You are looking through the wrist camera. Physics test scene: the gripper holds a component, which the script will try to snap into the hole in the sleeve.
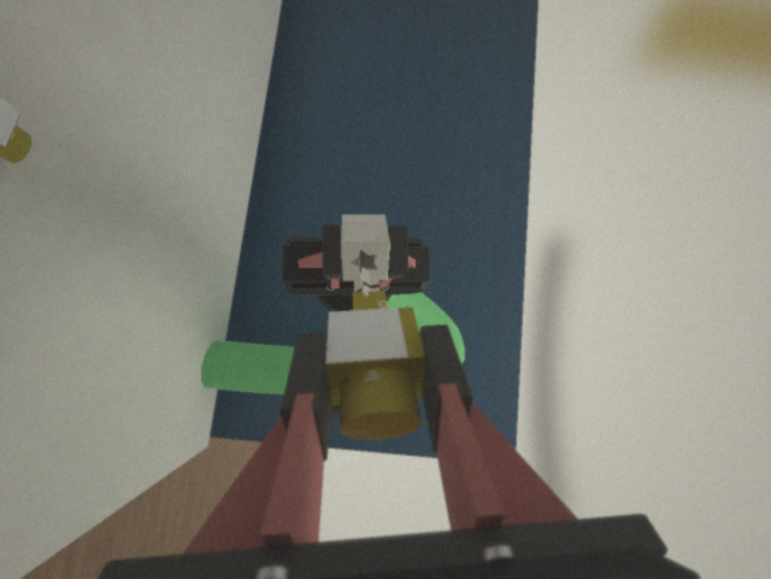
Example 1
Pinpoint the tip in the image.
(366, 276)
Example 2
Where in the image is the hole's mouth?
(365, 262)
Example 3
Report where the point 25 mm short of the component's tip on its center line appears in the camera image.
(370, 313)
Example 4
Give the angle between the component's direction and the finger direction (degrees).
3
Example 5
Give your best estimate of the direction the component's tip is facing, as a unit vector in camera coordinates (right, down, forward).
[-0.10, -0.58, 0.81]
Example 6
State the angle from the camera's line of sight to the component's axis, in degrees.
33
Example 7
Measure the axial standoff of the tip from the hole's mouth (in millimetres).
7.2
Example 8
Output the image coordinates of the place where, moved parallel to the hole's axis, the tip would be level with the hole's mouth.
(366, 267)
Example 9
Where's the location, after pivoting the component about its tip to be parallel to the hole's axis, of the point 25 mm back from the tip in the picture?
(369, 315)
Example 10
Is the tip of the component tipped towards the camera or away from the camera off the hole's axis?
away
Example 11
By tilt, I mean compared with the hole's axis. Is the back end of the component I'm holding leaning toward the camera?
Yes.
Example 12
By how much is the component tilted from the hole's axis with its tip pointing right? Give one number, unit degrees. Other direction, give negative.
-1
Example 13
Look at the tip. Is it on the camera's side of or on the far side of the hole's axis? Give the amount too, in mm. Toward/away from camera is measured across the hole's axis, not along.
2.9 mm to the far side
